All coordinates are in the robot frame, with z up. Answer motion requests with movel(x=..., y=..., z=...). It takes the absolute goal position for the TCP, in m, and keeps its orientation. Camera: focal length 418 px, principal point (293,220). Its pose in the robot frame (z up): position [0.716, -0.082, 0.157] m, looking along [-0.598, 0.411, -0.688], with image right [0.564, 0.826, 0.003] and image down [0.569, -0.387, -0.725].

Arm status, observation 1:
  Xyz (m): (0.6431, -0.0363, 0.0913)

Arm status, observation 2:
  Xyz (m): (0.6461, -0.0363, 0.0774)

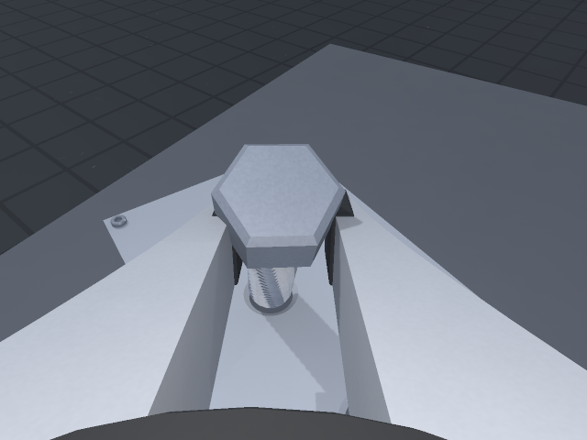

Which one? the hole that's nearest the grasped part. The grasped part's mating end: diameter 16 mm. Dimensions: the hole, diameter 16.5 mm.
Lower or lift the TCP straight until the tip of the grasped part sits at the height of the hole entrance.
movel(x=0.6461, y=-0.0363, z=0.0726)

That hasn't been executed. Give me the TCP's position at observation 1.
(0.6431, -0.0363, 0.0913)

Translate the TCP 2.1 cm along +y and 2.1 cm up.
movel(x=0.6461, y=-0.0153, z=0.0984)
